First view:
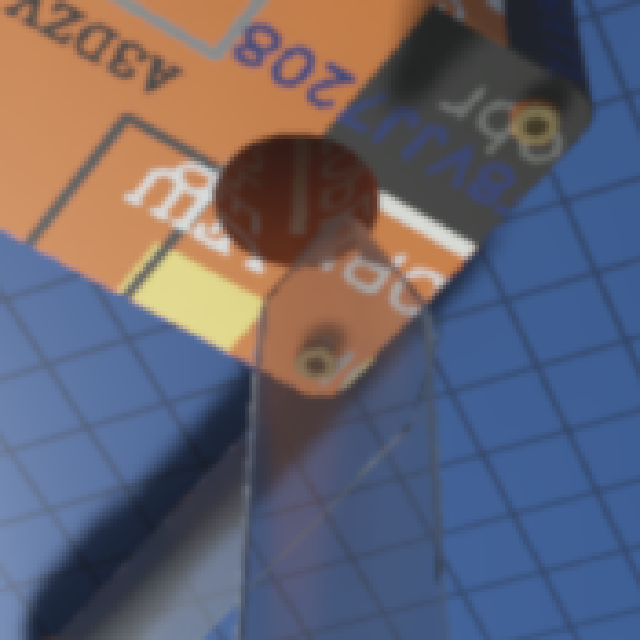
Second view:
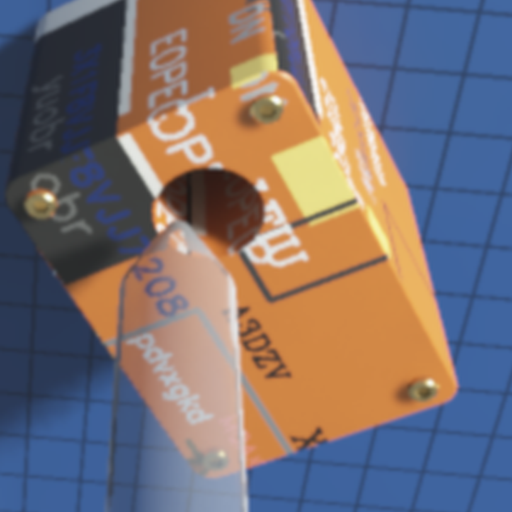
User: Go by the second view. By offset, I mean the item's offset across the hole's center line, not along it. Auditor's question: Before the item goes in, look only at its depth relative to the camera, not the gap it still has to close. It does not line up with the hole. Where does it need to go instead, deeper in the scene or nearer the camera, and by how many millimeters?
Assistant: Deeper in the scene, 1.5 mm
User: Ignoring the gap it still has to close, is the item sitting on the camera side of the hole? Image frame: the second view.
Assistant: Yes
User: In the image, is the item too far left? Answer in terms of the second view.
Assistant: Yes
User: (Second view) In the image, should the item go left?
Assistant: No
